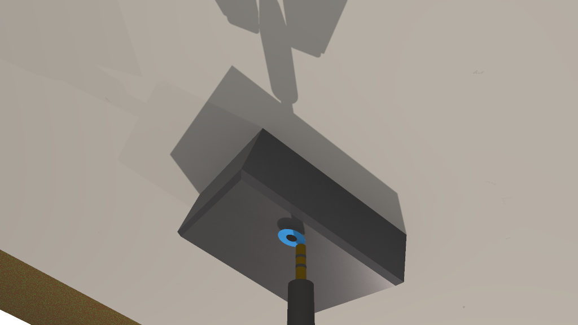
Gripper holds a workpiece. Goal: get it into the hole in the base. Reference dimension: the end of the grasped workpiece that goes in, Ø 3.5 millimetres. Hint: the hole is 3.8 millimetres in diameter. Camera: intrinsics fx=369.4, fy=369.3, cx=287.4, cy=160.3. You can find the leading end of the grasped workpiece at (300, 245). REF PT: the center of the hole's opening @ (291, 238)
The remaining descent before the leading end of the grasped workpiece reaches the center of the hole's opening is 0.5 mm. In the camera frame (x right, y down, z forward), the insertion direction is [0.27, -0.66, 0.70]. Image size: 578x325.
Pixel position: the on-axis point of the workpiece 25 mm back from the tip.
(300, 321)
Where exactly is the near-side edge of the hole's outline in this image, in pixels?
(292, 234)
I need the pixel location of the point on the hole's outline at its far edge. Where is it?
(290, 241)
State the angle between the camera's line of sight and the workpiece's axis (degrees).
58 deg
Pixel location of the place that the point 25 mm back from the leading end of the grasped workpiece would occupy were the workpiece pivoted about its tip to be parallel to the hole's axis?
(279, 316)
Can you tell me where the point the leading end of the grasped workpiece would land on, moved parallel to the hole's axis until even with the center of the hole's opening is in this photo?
(301, 244)
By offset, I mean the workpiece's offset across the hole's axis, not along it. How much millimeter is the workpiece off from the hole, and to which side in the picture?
4 mm to the right
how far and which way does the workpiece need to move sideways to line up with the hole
4 mm left
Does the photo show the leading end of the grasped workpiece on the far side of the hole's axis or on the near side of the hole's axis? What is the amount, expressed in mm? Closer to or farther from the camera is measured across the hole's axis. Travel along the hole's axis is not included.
far side, 2 mm
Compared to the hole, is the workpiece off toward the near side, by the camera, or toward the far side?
Toward the far side, 2 mm.
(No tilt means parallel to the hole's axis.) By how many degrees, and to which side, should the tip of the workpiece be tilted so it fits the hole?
14° to the right
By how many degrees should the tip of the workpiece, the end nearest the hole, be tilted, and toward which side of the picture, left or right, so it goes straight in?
14° to the right
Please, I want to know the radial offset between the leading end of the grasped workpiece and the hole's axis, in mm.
4 mm
